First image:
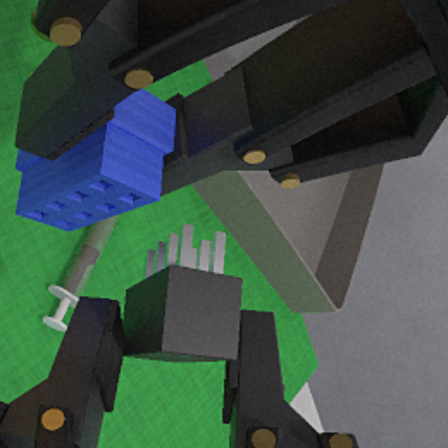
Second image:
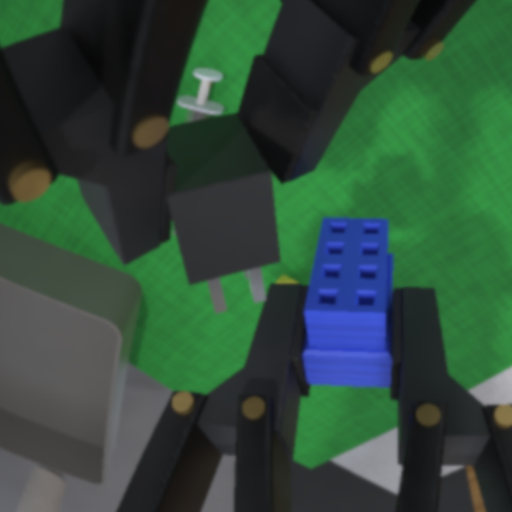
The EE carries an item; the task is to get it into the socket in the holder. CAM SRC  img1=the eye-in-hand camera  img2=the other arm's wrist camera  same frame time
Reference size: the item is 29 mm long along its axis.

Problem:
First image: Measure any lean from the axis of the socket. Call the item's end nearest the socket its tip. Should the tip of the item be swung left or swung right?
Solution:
It should be swung left.
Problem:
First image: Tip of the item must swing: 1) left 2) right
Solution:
1
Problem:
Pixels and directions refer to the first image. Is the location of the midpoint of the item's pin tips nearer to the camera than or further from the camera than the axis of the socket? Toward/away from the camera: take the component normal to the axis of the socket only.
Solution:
further
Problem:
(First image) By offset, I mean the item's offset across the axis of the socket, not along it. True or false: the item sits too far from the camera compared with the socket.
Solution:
True
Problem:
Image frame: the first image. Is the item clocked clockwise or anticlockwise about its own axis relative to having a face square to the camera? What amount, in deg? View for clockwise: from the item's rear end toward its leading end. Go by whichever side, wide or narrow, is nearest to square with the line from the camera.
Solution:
20.8° clockwise
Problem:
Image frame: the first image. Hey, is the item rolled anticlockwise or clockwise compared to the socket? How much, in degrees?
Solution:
26.2° anticlockwise
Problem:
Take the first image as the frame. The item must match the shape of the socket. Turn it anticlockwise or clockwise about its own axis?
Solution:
clockwise
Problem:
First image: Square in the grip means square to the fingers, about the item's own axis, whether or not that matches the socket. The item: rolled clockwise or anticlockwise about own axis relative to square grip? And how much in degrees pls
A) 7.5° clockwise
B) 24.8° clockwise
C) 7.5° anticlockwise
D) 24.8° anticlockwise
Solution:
B
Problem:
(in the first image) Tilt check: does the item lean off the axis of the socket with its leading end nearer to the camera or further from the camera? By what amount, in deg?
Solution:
1.7° nearer
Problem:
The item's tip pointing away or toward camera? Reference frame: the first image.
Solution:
toward
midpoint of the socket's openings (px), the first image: (82, 207)
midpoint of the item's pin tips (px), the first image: (182, 242)
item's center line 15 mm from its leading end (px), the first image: (176, 302)
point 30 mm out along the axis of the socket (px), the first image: (70, 342)
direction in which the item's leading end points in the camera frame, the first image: [0.08, -0.99, 0.15]
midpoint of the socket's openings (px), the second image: (350, 259)
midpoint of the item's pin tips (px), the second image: (228, 268)
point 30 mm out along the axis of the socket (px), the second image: (347, 136)
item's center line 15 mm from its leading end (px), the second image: (217, 208)
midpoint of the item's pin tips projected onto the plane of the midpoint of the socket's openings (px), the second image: (230, 277)
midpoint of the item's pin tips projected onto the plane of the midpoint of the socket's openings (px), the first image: (183, 232)
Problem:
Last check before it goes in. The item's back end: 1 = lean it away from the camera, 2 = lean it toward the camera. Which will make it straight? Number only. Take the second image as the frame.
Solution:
2
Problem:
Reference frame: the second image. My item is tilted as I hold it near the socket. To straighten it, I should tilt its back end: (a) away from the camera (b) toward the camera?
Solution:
b
